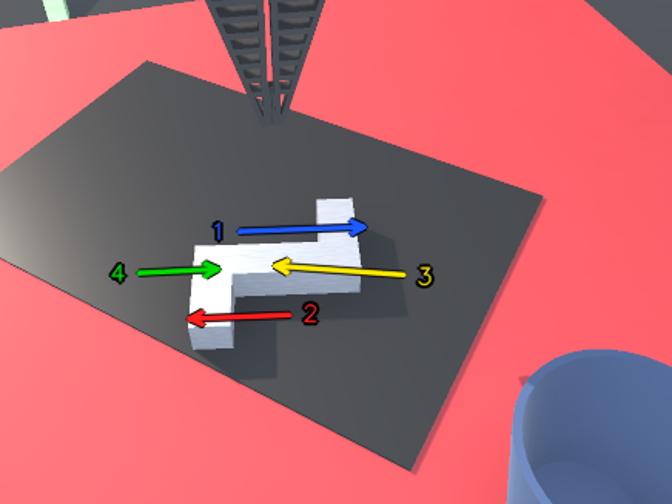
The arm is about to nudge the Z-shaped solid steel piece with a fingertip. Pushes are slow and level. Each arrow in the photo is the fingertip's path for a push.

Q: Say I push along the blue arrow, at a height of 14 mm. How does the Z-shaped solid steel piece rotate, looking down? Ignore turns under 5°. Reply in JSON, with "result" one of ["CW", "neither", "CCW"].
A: {"result": "CW"}
